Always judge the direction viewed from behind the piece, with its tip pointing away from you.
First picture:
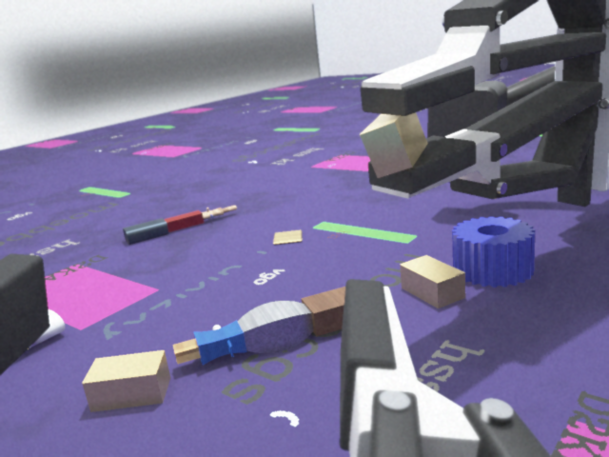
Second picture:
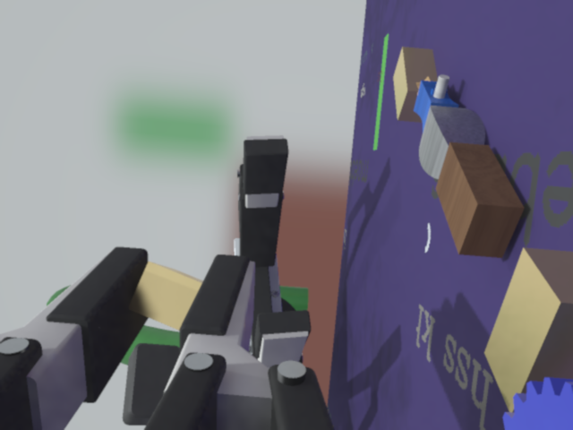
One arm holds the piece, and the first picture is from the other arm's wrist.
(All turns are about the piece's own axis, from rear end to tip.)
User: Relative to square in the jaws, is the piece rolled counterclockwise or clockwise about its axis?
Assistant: clockwise
